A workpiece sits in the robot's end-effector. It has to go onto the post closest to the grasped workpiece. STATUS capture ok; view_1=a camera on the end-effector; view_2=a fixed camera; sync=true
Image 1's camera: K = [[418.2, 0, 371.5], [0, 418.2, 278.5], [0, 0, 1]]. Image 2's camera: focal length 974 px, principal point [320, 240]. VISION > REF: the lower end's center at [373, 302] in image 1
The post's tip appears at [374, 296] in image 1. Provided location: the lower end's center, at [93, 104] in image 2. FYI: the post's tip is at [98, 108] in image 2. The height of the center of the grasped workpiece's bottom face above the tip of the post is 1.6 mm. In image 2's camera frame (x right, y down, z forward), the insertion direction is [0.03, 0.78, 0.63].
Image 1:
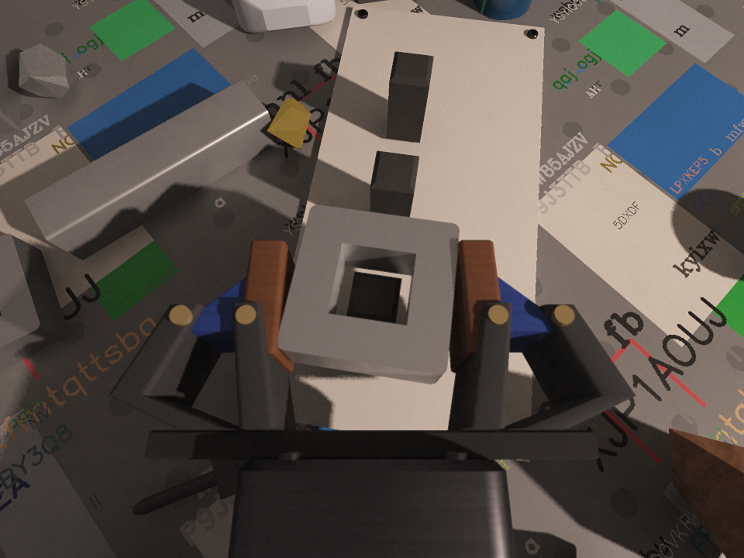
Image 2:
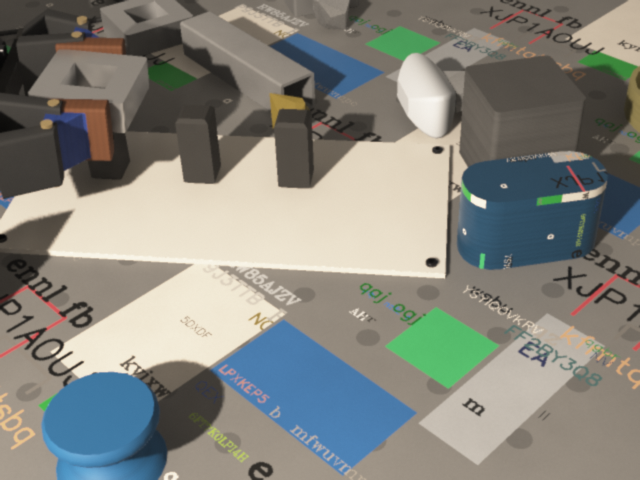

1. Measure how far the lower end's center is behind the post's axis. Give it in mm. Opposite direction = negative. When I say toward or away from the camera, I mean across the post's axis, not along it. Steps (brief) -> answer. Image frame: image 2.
Image 2: lower end at [93, 104], post at [98, 108]
Image 1: lower end at [373, 302], post at [374, 296]
Let g be the gap along the axis, d the offset away from image 2's camera, and s the offset to the right in image 2
s ≈ -2.1 mm
In image 2 it looks 1.9 mm out along the axis: 0.87 g + 0.5 d = 1.9
In image 1 it looks -0.4 mm across the axis (right is positive): -0.97 d - 0.26 s = -0.4
Solving: g = 1.6 mm, d = 1.0 mm
=> 1.0

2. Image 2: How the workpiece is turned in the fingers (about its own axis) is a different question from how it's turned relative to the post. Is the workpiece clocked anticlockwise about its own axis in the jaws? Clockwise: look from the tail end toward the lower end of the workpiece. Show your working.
Across its lower end, its midline runs from [48, 100] to [138, 109]
Square in the fingers, that would run from [46, 103] to [139, 105]
So it's rolled about 9° clockwise
=> No
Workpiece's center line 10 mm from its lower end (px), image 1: [373, 288]
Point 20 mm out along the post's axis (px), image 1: [374, 272]
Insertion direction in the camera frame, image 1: [0.00, 0.32, 0.95]
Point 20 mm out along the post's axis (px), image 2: [90, 66]
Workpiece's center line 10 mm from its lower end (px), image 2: [90, 84]
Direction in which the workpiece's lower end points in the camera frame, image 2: [-0.04, 0.78, 0.63]
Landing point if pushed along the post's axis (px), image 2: [93, 107]
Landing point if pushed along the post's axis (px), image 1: [373, 303]
